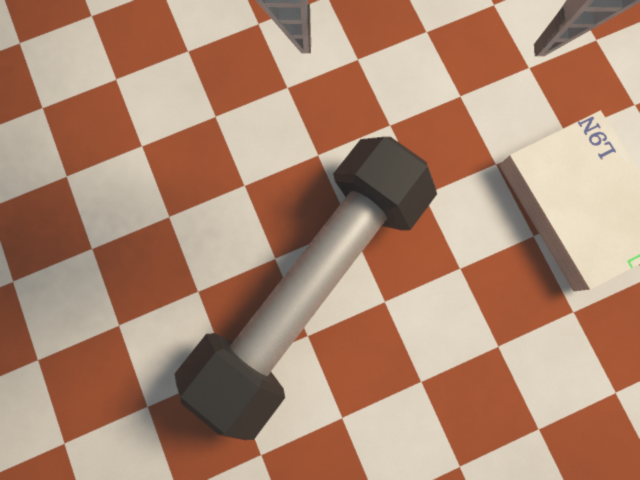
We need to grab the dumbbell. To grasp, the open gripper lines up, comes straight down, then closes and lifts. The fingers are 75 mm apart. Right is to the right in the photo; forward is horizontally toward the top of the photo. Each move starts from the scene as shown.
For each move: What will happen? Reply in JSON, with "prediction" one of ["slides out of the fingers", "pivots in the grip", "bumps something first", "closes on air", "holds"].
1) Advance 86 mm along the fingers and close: {"prediction": "slides out of the fingers"}
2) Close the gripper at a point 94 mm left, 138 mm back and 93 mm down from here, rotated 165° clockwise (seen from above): {"prediction": "bumps something first"}
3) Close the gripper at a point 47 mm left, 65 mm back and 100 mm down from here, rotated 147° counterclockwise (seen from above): {"prediction": "holds"}
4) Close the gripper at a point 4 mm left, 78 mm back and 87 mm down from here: {"prediction": "bumps something first"}
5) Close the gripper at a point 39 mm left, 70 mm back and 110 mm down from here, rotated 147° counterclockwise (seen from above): {"prediction": "holds"}
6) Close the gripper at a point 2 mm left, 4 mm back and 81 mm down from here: {"prediction": "slides out of the fingers"}
